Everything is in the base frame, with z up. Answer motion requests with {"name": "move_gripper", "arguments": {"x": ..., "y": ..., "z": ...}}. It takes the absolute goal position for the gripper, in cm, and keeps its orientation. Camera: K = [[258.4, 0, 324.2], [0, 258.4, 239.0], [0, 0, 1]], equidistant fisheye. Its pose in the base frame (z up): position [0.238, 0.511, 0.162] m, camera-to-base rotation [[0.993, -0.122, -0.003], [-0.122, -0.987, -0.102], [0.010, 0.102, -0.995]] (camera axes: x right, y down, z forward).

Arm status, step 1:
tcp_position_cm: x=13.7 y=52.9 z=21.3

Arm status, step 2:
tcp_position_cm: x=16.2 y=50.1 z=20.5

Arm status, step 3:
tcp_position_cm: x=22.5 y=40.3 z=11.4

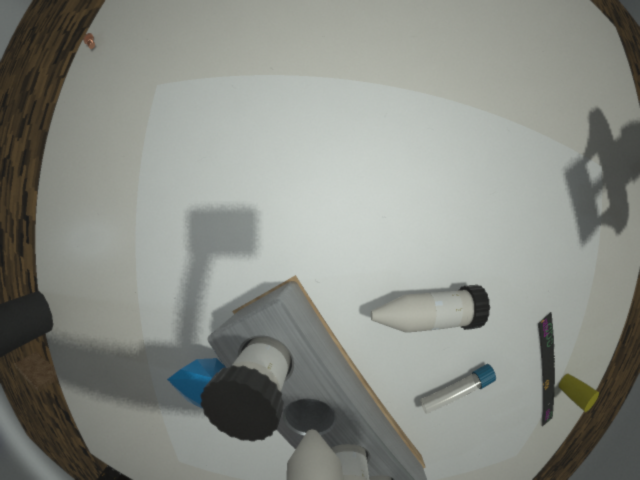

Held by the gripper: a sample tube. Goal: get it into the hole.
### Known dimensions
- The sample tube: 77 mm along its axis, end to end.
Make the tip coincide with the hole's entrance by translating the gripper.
{"name": "move_gripper", "arguments": {"x": 22.3, "y": 40.3, "z": 10.2}}
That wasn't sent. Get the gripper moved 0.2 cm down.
{"name": "move_gripper", "arguments": {"x": 22.5, "y": 40.3, "z": 11.2}}
